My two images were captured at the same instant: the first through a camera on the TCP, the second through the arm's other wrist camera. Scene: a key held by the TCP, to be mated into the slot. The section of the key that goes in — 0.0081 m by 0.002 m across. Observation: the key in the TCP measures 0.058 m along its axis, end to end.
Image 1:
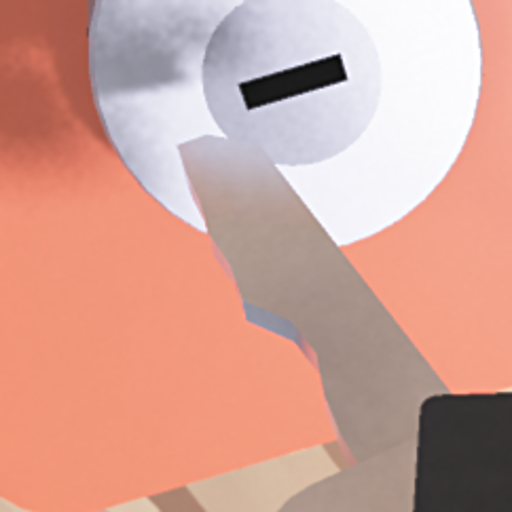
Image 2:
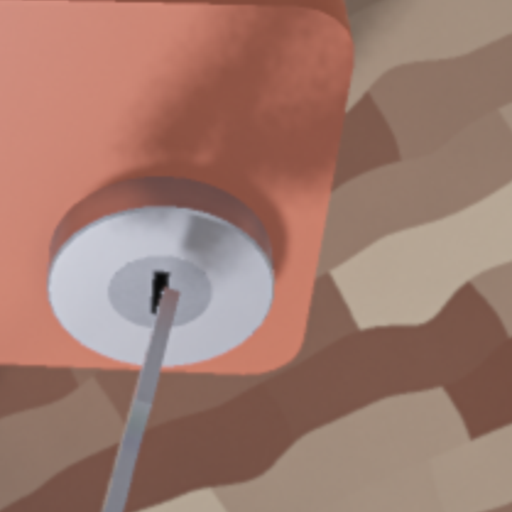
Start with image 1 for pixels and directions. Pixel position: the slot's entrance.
[293, 81]
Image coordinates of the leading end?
[194, 150]
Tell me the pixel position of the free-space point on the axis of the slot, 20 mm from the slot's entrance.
[326, 211]
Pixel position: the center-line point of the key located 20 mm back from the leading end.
[318, 320]
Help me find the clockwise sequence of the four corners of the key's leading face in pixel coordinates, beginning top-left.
[176, 144], [206, 134], [211, 156], [181, 167]
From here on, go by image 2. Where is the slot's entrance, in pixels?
[159, 292]
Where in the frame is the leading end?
[171, 293]
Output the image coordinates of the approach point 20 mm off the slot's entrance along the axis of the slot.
[161, 409]
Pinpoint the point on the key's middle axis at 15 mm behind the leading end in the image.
[142, 400]
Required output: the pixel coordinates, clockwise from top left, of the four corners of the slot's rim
[153, 270], [170, 271], [166, 314], [150, 313]
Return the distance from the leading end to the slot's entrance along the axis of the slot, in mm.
8.1
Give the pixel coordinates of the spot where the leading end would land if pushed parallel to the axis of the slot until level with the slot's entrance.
[170, 248]
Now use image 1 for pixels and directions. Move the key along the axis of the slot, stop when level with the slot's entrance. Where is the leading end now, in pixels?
[187, 101]
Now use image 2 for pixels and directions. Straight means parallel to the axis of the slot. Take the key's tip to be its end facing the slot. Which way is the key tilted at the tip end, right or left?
Right
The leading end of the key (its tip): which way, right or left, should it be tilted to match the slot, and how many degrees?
Left, 15°
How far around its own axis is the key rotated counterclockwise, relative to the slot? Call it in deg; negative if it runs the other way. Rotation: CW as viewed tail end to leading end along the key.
-8
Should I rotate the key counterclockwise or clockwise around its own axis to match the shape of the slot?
counterclockwise
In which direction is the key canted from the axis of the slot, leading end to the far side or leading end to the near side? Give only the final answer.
near side
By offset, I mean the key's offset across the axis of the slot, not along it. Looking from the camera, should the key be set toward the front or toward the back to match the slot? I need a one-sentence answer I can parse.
It should be set toward the back.
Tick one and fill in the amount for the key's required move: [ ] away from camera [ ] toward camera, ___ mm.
Away from camera, 8.3 mm
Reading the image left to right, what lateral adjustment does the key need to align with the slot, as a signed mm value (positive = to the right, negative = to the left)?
-1.5 mm
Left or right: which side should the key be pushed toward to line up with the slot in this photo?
left
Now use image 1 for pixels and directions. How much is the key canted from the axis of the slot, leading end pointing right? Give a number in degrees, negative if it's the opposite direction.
-19
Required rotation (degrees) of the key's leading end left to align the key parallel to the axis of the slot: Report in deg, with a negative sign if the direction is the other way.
-19
